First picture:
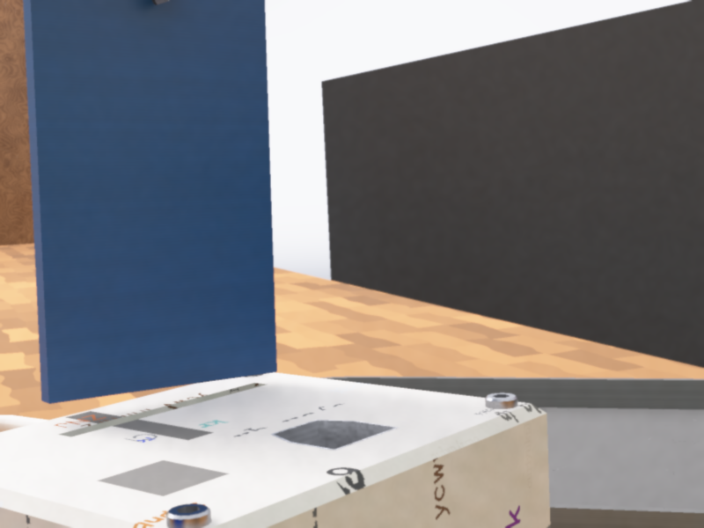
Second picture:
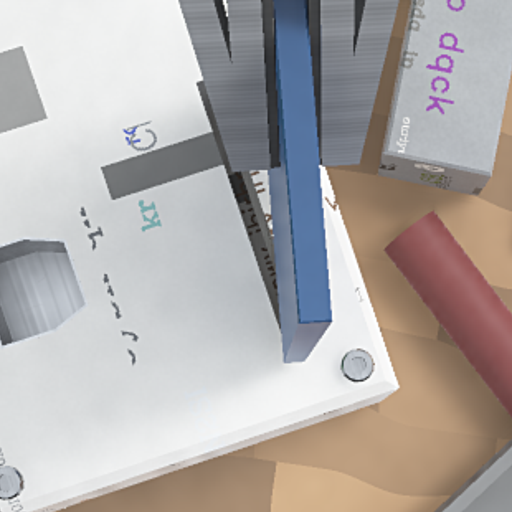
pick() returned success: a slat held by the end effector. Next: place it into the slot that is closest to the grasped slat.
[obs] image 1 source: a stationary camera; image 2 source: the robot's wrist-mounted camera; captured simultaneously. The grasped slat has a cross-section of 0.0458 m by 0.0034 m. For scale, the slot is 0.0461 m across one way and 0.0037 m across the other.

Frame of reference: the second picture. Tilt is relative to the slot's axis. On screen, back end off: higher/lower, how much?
Lower, 2°
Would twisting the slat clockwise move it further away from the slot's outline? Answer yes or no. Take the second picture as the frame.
Yes
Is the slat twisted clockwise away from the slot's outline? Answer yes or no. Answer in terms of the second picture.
Yes
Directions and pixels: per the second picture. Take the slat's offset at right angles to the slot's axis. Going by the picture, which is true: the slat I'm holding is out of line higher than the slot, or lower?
lower
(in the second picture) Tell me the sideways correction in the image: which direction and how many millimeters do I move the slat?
Left, 4.8 mm
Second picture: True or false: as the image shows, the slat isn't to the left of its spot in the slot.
True
